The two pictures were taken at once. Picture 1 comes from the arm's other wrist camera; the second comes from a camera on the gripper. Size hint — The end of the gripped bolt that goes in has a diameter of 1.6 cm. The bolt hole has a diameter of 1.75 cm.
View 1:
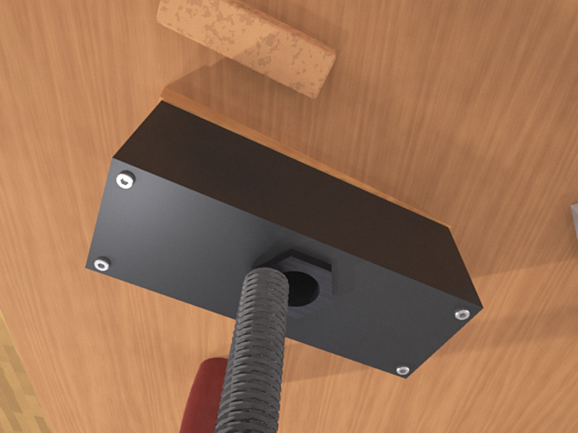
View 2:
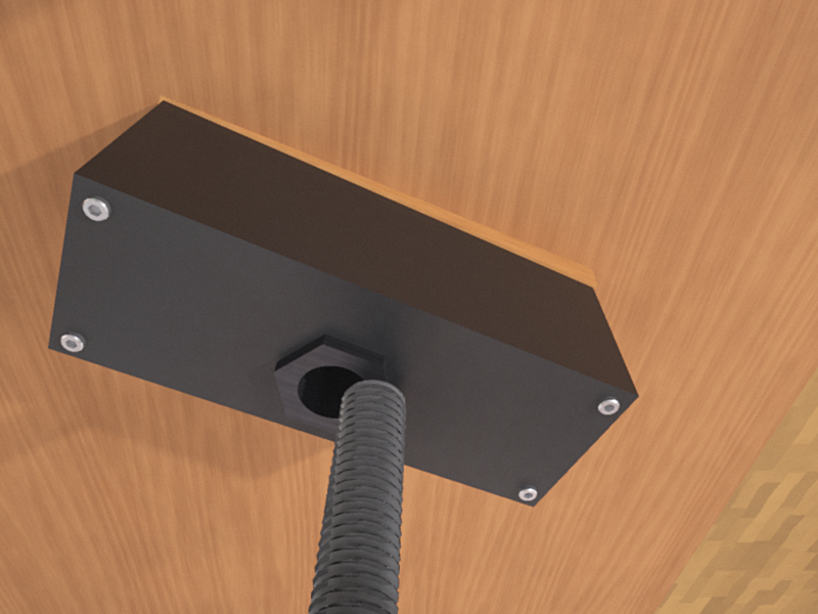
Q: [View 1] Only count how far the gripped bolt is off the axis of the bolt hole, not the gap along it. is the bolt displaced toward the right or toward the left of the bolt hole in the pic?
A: toward the left
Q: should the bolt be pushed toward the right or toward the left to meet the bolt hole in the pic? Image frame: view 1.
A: toward the right
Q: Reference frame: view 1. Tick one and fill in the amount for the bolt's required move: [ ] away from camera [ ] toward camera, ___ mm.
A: Away from camera, 1.9 mm
